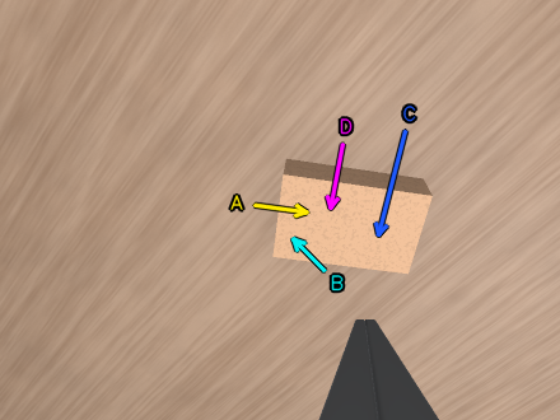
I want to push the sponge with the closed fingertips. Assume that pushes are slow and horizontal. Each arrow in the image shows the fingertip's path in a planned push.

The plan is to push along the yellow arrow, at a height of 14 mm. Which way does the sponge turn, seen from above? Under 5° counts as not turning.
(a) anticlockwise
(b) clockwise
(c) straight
c
